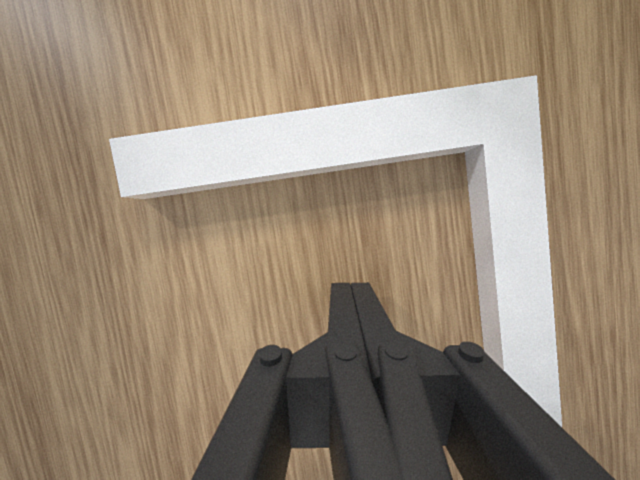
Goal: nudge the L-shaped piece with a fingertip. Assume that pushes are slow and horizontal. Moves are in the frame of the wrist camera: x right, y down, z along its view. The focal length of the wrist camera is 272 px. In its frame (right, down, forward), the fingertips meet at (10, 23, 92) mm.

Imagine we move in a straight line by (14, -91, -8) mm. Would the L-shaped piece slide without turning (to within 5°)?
No.
